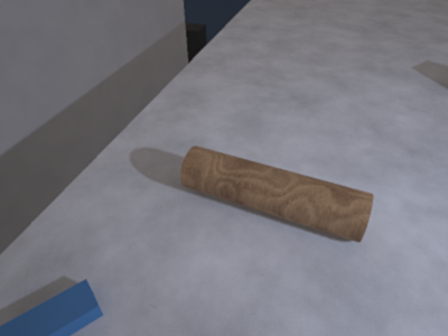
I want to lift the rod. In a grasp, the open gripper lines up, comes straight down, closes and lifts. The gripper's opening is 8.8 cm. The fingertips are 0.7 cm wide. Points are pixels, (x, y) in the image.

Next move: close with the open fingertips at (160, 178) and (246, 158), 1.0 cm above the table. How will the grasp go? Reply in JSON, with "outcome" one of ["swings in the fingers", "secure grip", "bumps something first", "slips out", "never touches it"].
{"outcome": "slips out"}
